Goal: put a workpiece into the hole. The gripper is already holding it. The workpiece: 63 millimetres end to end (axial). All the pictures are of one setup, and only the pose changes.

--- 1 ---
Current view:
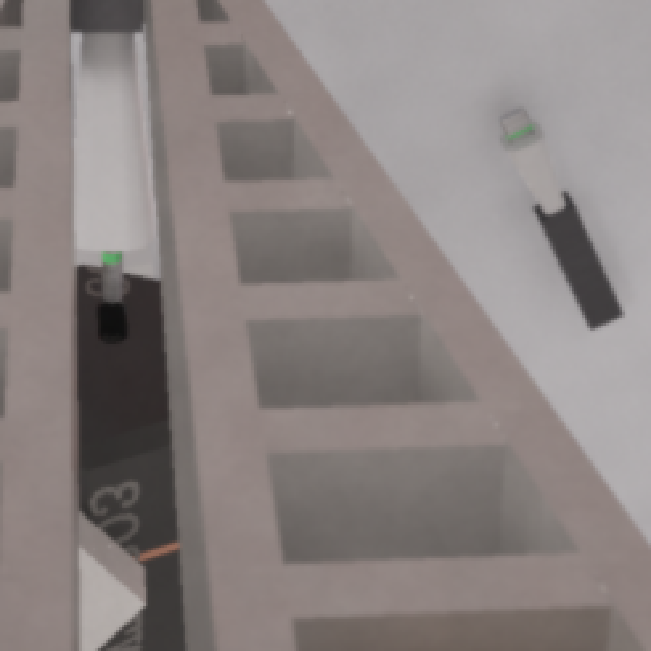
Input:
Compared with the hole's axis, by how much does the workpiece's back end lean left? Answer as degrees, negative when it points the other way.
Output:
-0.1

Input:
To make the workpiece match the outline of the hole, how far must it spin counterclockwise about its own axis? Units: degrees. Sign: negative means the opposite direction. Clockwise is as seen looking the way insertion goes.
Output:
2.6
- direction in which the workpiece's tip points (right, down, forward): [0.00, 0.88, 0.48]
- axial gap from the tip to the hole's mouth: 7.9 mm

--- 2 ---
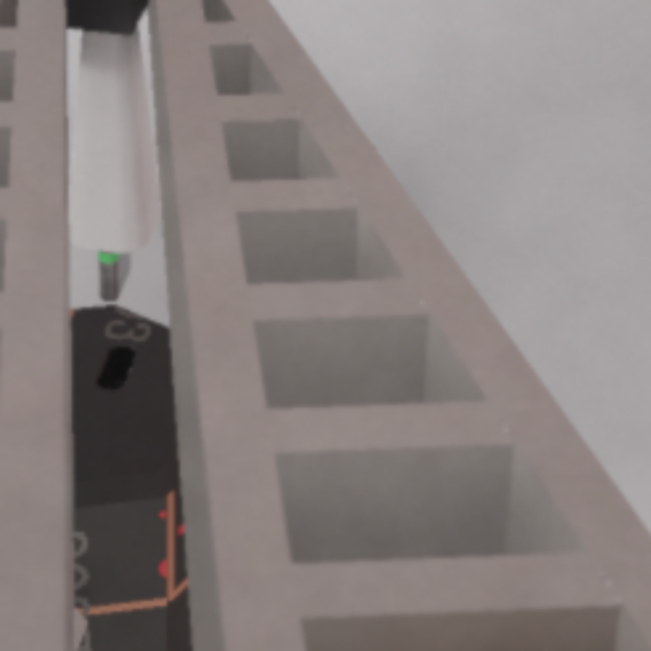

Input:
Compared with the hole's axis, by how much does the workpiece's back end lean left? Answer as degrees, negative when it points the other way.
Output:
0.0

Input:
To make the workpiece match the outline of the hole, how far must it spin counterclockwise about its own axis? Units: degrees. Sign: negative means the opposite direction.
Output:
0.0
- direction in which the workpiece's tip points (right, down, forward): [0.00, 0.88, 0.48]
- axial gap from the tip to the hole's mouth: 9.3 mm
